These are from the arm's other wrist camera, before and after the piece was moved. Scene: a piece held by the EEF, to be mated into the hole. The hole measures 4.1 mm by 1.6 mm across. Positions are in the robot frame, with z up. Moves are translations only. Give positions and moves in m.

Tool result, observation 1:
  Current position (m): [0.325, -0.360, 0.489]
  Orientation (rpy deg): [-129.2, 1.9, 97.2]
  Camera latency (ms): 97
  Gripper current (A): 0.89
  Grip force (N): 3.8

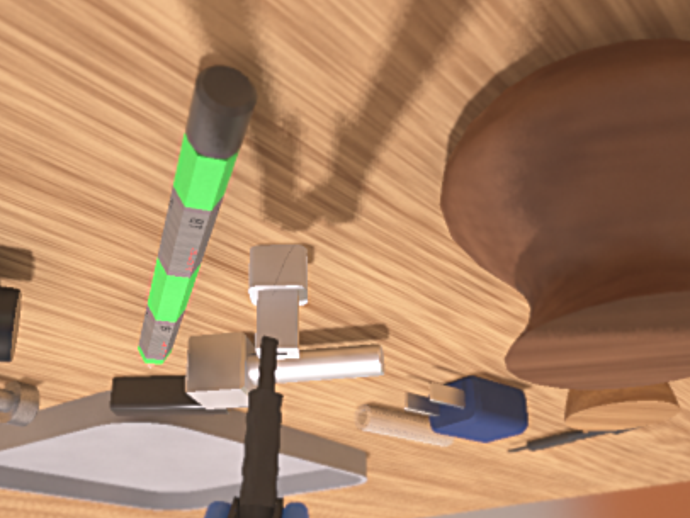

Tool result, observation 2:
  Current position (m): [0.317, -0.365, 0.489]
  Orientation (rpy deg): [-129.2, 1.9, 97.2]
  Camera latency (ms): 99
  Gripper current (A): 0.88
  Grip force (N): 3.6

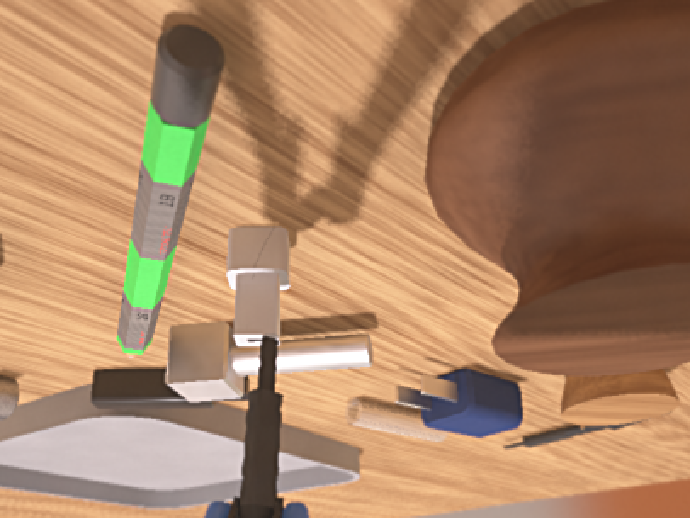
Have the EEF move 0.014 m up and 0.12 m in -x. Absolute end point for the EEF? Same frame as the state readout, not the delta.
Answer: [0.197, -0.365, 0.503]
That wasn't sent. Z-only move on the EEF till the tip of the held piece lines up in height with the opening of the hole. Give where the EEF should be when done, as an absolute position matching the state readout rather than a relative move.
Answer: [0.317, -0.365, 0.489]
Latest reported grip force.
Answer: 3.6 N
